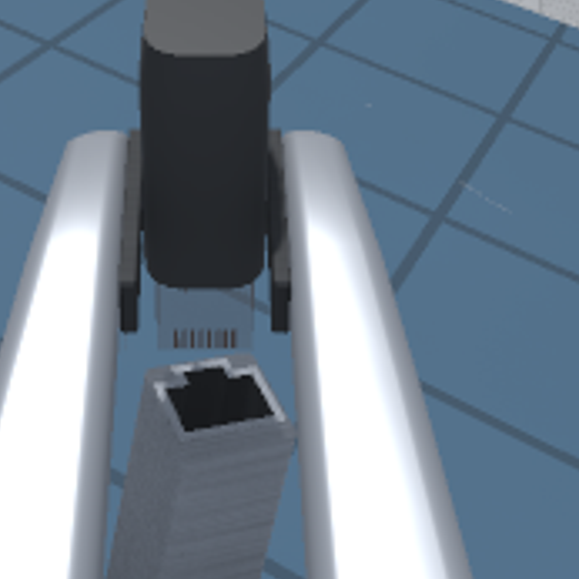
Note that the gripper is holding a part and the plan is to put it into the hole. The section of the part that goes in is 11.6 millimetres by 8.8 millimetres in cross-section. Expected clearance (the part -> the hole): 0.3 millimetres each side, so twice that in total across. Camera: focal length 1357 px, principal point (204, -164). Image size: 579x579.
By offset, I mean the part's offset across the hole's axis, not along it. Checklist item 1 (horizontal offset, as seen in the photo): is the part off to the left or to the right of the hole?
Left
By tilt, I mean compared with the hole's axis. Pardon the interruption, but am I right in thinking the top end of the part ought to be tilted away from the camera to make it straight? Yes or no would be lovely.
Yes
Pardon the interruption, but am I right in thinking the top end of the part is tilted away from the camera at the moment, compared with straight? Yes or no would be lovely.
No
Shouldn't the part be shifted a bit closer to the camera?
Yes
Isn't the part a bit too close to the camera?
No
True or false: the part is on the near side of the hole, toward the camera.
False
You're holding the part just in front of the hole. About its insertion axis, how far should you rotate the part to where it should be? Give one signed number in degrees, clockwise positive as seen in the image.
-22°
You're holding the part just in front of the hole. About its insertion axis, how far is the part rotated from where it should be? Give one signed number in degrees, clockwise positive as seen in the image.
+22°
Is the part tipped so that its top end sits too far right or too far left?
left
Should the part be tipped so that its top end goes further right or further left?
right
